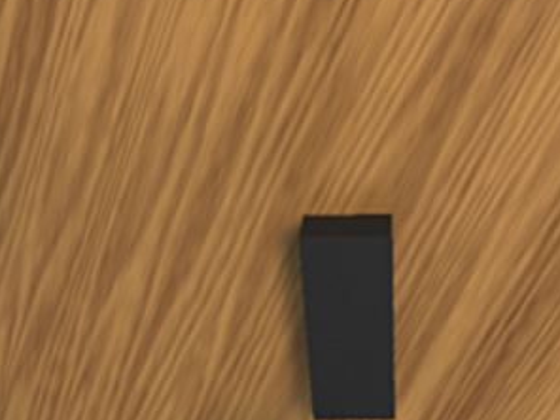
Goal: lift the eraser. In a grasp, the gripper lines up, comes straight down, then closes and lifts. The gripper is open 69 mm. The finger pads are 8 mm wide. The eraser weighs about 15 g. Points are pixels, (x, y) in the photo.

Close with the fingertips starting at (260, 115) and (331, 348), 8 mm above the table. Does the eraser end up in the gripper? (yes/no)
no
